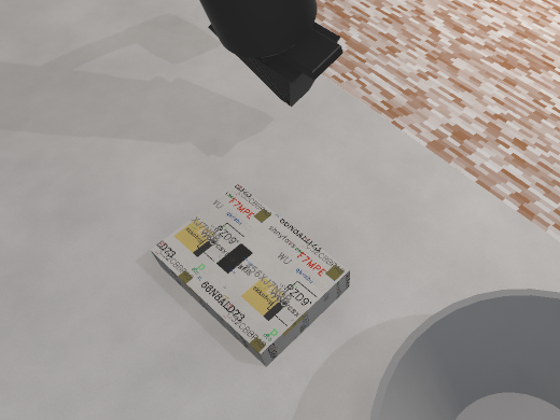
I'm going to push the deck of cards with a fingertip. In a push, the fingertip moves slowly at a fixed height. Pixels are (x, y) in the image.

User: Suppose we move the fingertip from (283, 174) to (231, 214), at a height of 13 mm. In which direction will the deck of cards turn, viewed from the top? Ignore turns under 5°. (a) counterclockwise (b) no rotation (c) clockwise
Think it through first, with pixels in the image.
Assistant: In the image, it goes mostly left.
The center of mass is at (251, 268). Projected to the push's height, it's at (249, 264).
The push's line passes above the center of mass.
Pushing left, above the center of mass, turns it counterclockwise.
Answer: a
